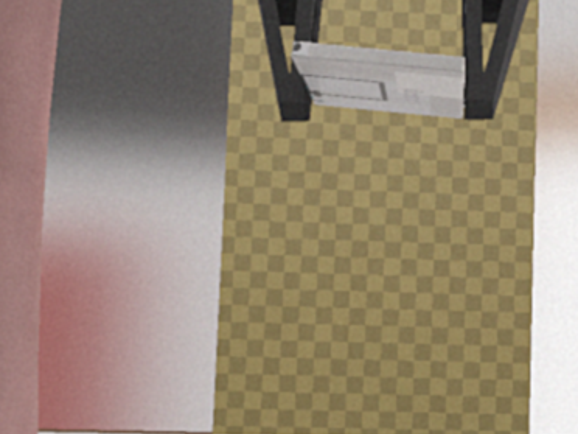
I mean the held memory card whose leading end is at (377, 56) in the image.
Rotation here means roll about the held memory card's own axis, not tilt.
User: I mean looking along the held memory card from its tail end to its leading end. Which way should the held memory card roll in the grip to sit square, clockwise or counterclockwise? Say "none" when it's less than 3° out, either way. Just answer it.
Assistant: clockwise
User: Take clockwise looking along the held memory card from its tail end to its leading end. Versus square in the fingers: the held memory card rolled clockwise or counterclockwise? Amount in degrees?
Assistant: counterclockwise, 6°
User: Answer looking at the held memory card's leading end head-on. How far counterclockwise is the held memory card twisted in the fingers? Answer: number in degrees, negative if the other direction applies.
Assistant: -6
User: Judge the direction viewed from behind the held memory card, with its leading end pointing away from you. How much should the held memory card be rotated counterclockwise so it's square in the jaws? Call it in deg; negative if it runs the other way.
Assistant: -6
